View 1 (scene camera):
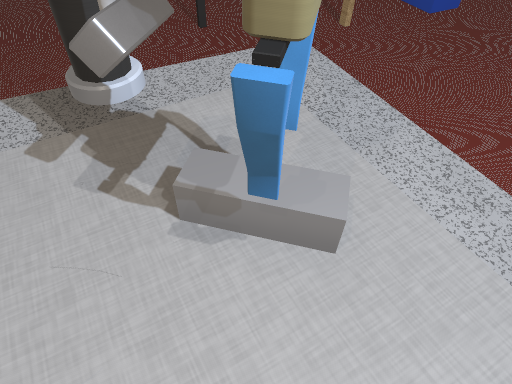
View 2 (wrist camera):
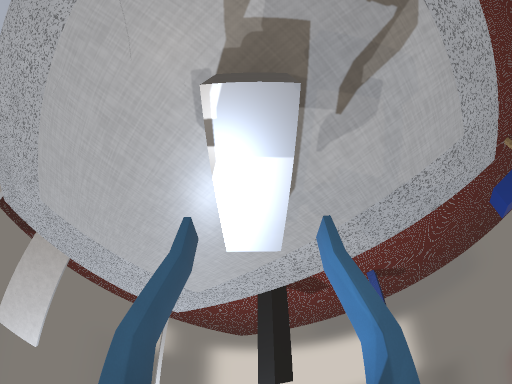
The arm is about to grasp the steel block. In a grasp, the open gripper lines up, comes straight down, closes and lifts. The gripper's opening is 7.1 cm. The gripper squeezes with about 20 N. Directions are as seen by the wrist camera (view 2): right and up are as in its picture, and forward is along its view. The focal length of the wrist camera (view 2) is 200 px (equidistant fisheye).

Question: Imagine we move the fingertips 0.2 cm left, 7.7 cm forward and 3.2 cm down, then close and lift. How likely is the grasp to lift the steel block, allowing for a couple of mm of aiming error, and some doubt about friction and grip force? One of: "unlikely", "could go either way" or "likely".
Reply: unlikely

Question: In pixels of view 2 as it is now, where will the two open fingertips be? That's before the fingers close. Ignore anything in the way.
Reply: (218, 246) and (291, 245)

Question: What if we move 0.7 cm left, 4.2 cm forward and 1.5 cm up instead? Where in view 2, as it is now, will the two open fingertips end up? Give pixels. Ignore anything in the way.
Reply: (202, 199) and (294, 198)

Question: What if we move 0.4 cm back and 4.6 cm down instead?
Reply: (198, 301) and (315, 300)
